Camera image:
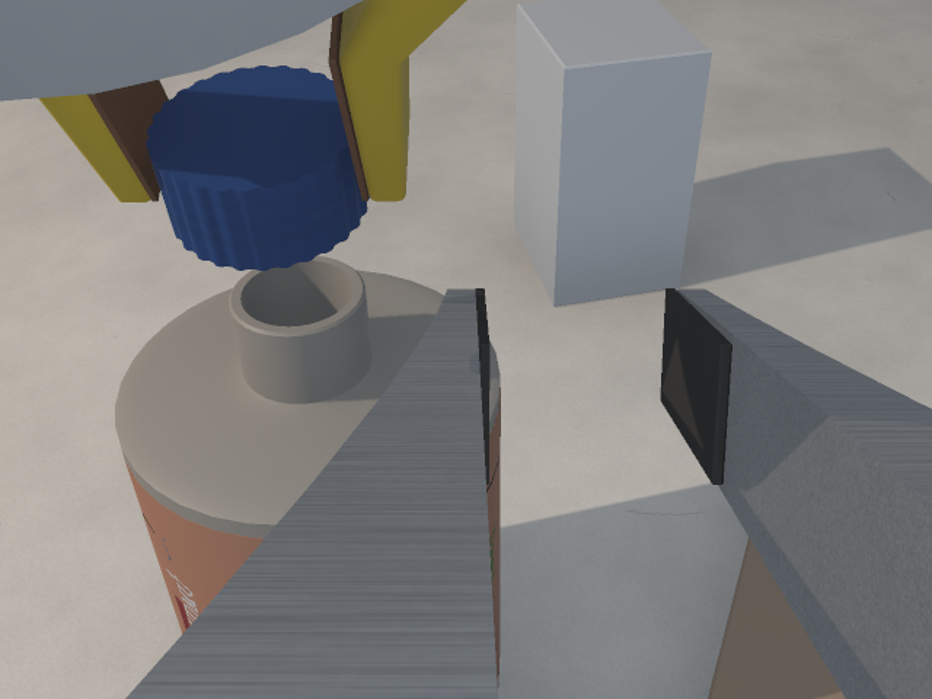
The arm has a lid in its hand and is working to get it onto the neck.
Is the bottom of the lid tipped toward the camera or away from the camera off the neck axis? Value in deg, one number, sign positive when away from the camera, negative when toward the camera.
8
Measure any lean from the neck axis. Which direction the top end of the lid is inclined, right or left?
It is inclined to the left.
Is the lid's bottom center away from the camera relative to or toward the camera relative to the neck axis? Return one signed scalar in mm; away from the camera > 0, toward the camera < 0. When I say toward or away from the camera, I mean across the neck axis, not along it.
-5.4
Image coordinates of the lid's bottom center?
(271,202)
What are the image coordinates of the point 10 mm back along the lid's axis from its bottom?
(257,142)
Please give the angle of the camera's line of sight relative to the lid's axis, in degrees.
51°
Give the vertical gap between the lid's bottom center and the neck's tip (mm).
19.2 mm
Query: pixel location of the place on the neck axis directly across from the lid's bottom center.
(280,181)
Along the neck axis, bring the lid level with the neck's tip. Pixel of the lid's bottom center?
(289,314)
